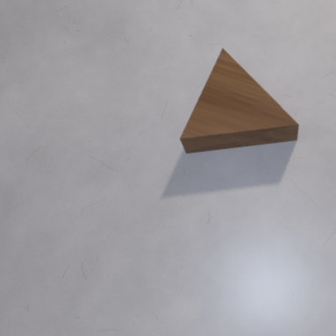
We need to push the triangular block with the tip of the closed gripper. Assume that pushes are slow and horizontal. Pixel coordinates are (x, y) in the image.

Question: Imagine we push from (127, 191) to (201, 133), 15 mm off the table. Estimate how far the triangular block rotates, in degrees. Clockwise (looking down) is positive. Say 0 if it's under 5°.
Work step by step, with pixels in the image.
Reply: In the image, it goes mostly right.
The center of mass is at (235, 111).
The push's line passes through the center of mass.
Pushing right, through the center of mass, slides it with almost no turn.
Answer: 0
